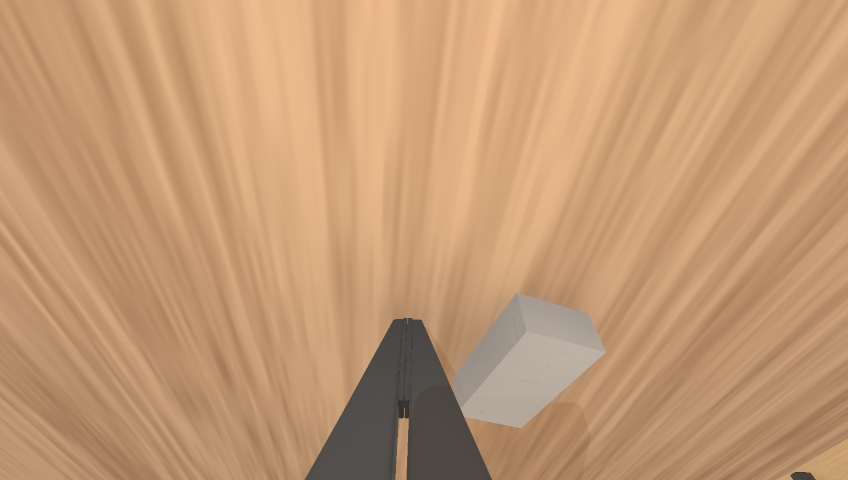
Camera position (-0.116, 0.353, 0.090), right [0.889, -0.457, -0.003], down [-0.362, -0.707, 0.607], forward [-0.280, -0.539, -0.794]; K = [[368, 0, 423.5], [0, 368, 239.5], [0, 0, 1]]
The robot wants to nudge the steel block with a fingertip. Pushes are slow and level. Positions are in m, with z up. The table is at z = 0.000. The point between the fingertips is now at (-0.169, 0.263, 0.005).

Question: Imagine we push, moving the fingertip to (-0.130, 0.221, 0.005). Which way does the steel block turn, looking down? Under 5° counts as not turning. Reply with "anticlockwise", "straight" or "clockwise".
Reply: clockwise

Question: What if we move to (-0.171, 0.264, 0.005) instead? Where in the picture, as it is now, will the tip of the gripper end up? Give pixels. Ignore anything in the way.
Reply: (402, 326)
